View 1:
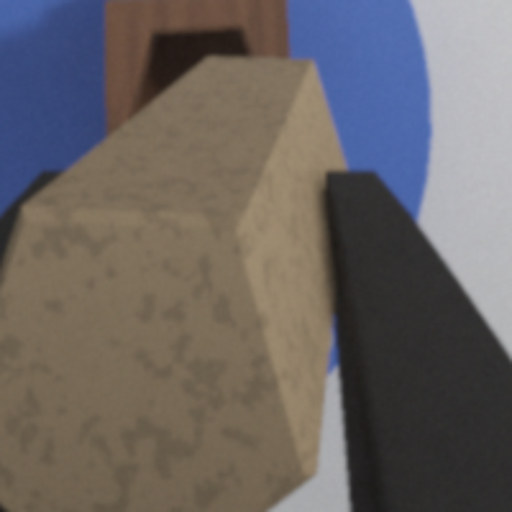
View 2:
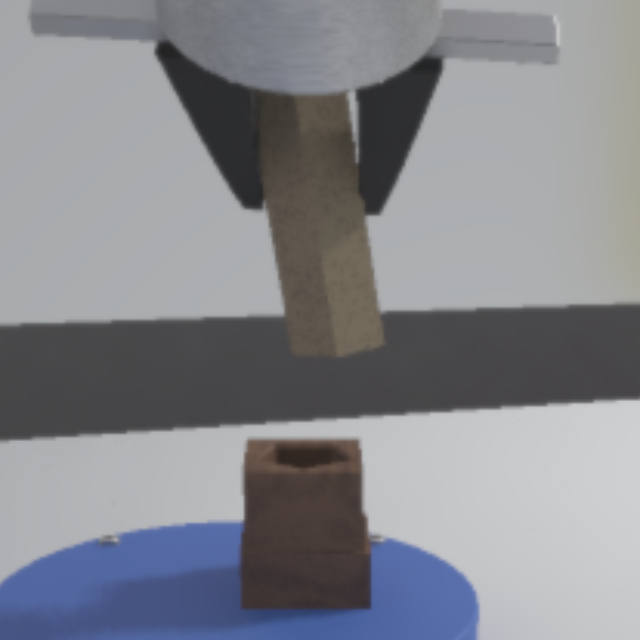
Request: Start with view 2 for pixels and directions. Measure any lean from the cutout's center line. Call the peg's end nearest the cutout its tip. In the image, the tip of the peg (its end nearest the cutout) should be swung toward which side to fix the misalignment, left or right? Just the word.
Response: left
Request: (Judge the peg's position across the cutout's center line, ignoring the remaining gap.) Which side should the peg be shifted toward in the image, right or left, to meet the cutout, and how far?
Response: Left, 11.5 mm
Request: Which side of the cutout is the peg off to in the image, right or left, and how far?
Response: Right, 11.5 mm
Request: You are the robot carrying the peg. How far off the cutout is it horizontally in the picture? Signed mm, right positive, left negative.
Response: +11.5 mm
